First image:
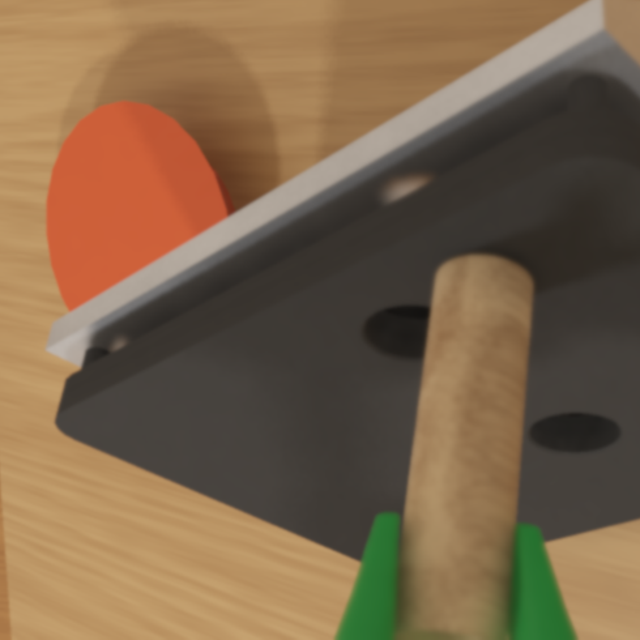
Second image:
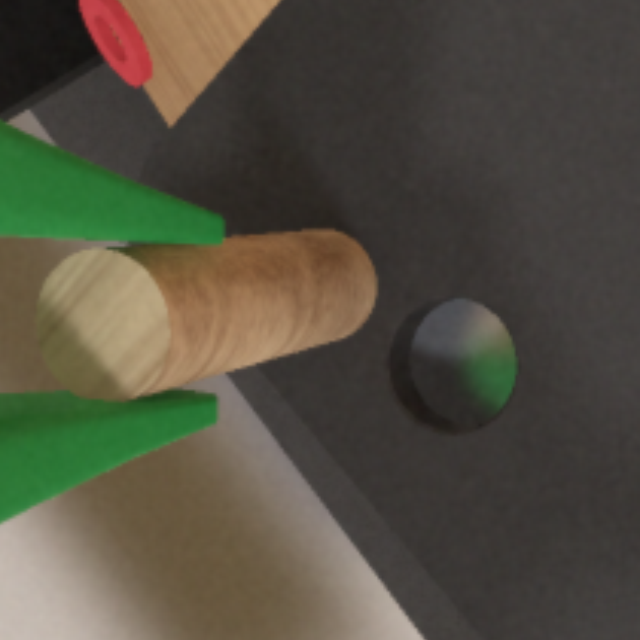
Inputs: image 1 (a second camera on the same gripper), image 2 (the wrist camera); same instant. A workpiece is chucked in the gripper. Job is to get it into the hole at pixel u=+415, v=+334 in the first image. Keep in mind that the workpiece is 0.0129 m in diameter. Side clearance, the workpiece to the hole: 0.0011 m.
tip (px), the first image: (484, 283)
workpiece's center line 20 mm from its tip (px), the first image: (470, 418)
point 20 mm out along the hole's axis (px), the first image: (408, 461)
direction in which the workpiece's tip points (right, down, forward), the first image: [0.14, -0.83, 0.54]
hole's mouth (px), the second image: (450, 364)
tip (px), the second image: (324, 285)
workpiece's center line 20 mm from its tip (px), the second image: (248, 299)
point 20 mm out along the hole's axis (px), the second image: (385, 376)
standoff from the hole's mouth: 0.6 mm
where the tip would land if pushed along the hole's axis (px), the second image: (326, 285)
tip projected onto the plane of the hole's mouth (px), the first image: (484, 279)

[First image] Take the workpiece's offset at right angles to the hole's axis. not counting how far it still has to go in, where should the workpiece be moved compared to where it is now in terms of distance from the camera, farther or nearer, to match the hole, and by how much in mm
farther, 14.9 mm

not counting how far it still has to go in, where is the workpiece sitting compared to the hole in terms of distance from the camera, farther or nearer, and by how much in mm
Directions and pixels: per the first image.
nearer, 14.9 mm
